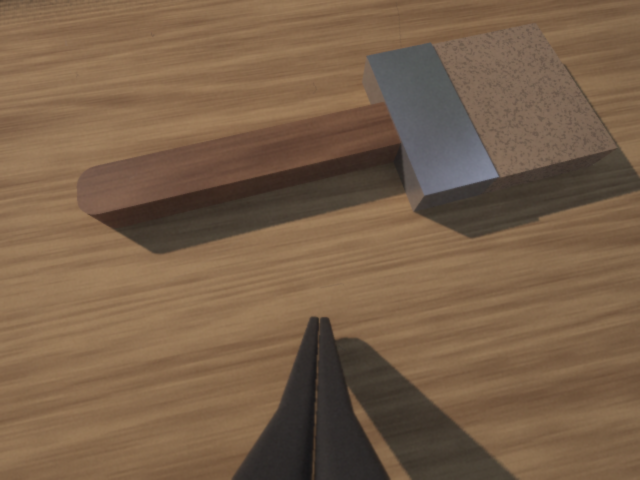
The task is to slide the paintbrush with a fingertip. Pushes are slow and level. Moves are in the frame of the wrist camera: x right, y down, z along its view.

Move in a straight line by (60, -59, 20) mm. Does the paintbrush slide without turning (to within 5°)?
No.

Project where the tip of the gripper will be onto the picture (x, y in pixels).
(484, 152)
